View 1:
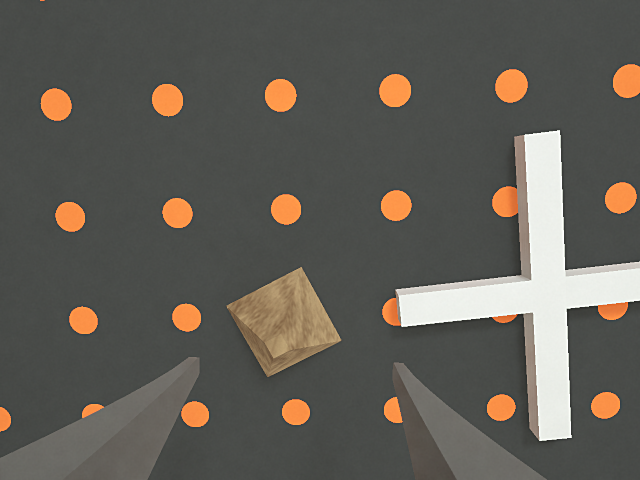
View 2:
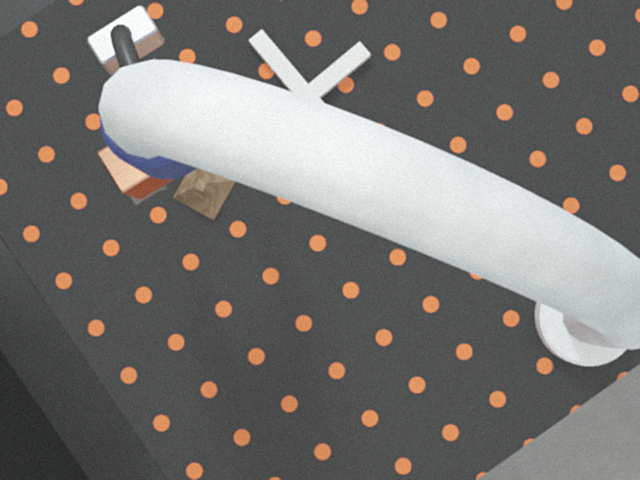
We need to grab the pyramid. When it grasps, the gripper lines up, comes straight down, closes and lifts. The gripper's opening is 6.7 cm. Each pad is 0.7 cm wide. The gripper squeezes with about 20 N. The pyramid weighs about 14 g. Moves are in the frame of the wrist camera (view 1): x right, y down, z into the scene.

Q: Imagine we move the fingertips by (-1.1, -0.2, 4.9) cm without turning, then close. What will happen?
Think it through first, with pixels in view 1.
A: Open fingertips: (204, 330) and (350, 334)
Their height above the table: 2.1 cm
Way in: clear.
The fingers overlap it by 0.8 cm from their tips.
They meet a corner or a slope.
That's too steep for friction to hold.
Answer: It slips out of the fingers as they lift.

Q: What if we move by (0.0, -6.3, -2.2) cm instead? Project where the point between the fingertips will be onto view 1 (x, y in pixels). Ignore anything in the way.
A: (291, 175)
